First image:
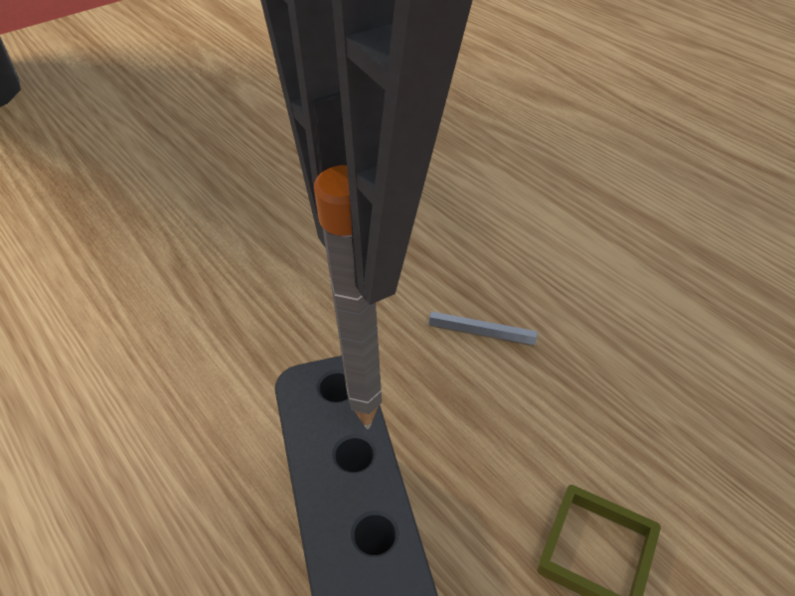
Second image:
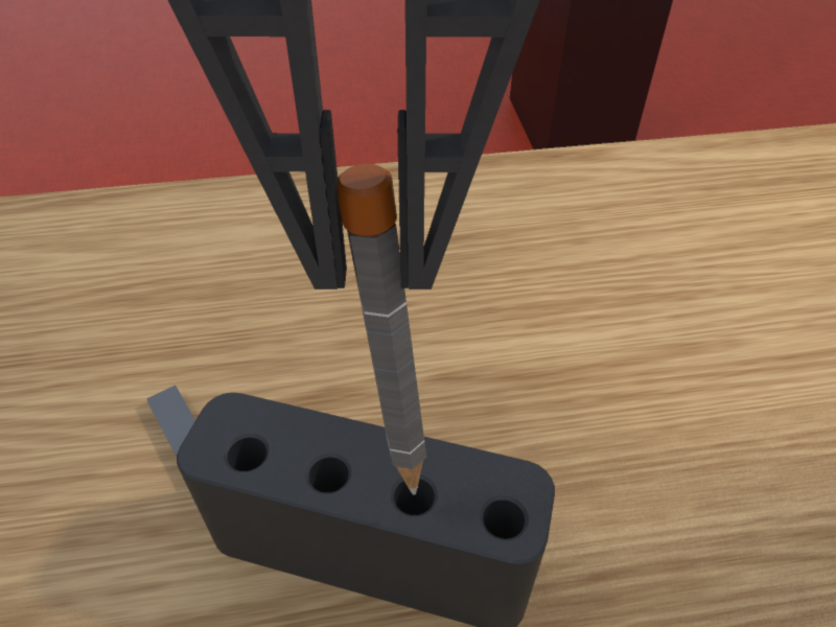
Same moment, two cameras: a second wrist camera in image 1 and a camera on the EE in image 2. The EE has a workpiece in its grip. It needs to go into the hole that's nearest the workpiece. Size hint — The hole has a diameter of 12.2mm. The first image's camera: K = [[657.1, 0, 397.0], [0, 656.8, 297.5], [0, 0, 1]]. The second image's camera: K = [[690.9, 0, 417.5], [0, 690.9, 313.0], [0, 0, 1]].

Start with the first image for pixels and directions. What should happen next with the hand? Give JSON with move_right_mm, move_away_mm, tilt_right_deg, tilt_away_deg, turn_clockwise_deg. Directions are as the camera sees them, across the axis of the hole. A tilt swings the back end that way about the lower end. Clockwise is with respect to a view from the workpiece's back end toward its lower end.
{"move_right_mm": -4.8, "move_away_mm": -2.2, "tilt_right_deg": 1, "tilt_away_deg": 6, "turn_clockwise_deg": 0}

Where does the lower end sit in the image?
(367, 427)

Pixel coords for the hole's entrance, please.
(354, 453)

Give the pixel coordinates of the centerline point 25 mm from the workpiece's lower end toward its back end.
(363, 387)

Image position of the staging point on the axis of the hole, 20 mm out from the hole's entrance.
(351, 418)

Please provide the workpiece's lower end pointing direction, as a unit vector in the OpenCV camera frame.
[0.01, 0.60, 0.80]

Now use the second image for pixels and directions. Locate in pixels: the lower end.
(414, 492)

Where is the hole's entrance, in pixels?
(414, 494)

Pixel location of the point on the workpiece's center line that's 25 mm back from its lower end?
(405, 438)

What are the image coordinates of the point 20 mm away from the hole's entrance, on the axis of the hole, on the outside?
(414, 459)

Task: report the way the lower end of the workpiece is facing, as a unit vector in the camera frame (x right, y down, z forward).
[0.08, 0.73, 0.68]

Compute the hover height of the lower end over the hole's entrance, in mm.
10.9

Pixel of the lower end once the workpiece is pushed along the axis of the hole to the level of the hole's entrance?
(414, 511)

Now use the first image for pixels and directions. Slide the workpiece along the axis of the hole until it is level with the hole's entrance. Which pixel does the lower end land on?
(368, 445)
